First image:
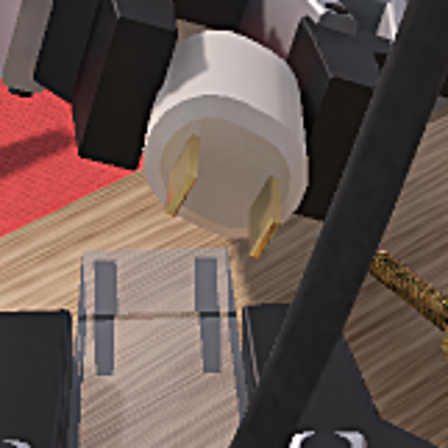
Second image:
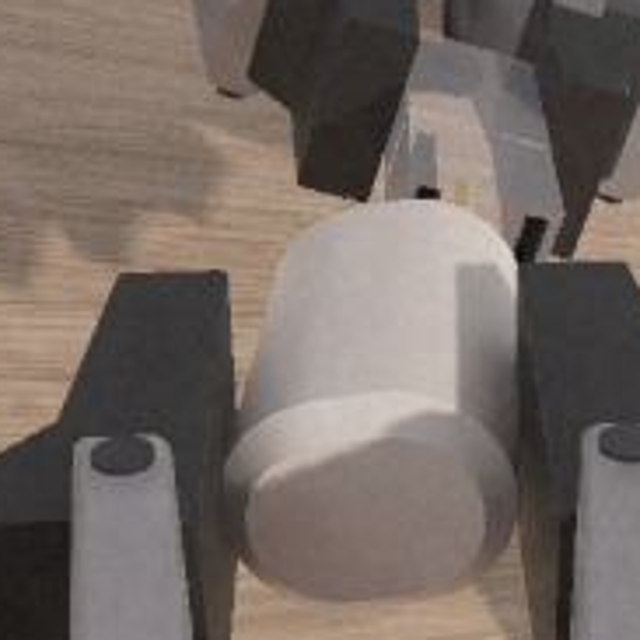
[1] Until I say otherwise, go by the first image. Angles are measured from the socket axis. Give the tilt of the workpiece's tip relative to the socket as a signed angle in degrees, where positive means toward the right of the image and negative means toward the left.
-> -3.9°
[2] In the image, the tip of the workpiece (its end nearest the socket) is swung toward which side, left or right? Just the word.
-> left
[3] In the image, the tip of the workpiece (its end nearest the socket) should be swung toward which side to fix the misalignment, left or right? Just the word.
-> right
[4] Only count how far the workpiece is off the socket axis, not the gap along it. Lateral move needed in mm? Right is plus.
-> -9.4 mm
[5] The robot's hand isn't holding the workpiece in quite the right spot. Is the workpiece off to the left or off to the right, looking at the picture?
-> It's off to the right.
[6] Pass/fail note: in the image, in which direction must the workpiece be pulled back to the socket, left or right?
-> Left
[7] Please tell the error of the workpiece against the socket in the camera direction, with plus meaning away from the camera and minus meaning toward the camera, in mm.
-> -4.1 mm
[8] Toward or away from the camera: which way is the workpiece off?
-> Toward the camera
